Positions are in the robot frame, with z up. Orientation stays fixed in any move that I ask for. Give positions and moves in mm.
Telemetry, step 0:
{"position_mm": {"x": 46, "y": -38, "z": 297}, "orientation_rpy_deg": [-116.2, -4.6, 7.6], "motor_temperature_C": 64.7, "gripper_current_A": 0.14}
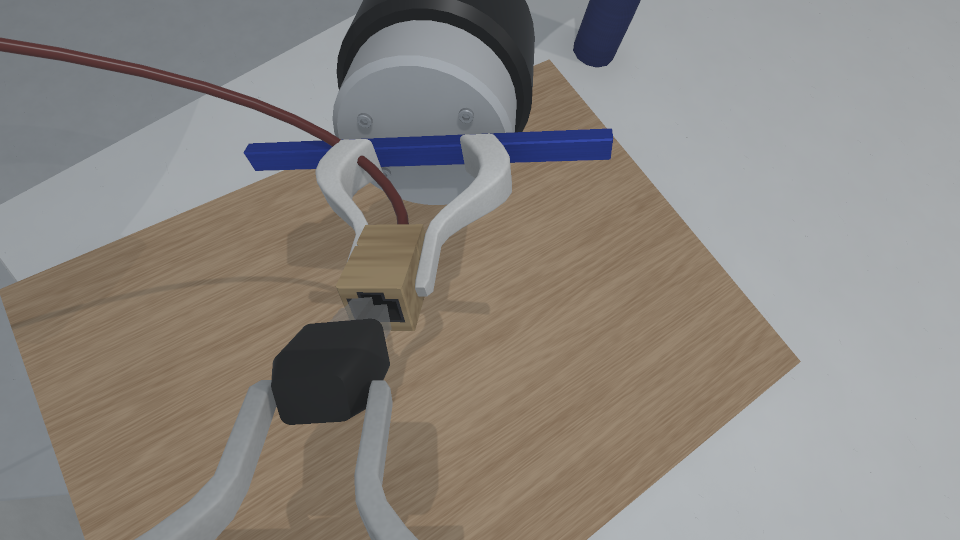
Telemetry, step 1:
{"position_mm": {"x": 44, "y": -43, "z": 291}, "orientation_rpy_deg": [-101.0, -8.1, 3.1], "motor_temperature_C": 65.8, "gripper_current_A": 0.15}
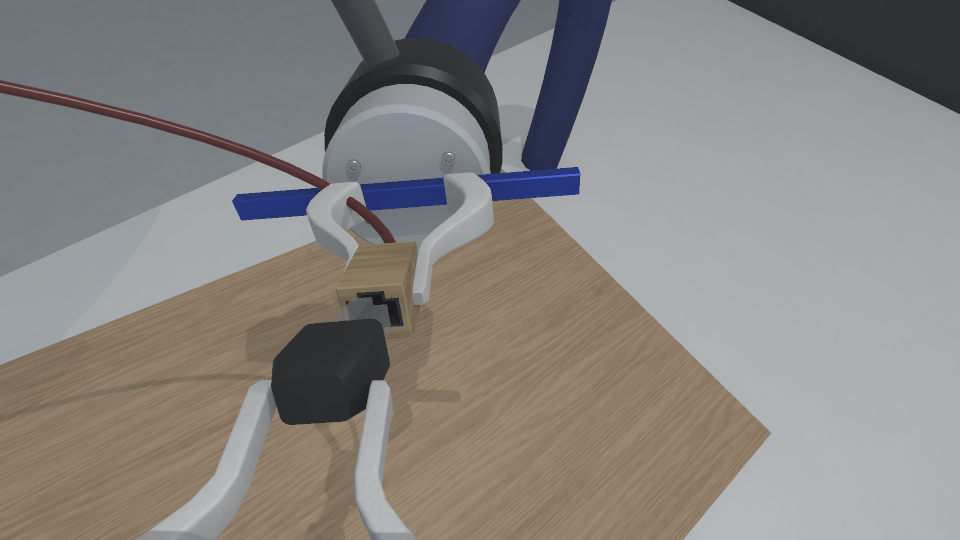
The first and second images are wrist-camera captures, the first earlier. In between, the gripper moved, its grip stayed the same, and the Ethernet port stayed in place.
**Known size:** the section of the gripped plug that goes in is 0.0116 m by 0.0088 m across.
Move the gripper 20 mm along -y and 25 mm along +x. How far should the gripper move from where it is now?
{"x": 25, "y": -20, "z": 0}

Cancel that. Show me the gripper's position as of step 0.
{"x": 46, "y": -38, "z": 297}

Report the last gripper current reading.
0.15 A
